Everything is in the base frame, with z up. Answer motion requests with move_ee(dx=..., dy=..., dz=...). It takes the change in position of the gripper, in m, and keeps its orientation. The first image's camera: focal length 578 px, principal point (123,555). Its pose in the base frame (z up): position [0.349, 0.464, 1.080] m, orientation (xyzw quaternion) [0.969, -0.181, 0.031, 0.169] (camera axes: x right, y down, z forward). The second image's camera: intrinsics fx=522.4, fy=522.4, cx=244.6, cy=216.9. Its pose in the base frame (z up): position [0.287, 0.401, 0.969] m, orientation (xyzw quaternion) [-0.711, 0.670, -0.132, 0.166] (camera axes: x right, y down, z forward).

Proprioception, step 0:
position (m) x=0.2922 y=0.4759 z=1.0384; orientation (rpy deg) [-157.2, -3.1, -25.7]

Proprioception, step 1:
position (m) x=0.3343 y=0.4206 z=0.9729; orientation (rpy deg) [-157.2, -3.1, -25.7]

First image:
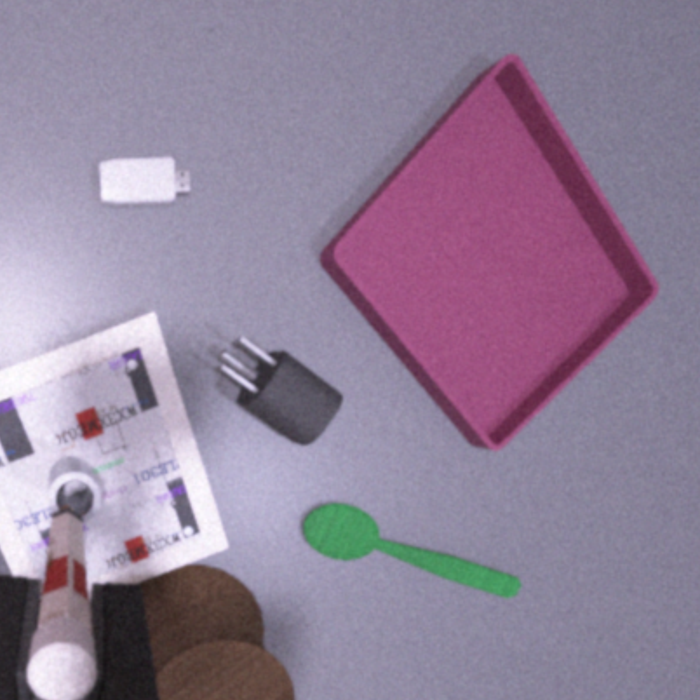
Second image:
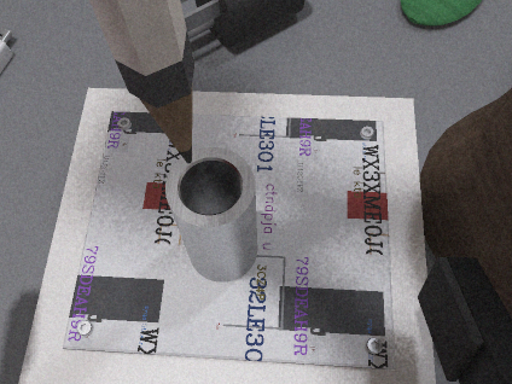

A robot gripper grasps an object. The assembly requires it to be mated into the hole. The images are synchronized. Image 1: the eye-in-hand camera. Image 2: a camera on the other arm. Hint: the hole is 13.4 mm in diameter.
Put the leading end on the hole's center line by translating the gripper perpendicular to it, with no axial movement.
move_ee(dx=0.0027, dy=-0.0024, dz=0.0000)
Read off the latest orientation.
[-157.2, -3.1, -25.7]
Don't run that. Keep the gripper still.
move_ee(dx=0.0000, dy=0.0000, dz=0.0000)
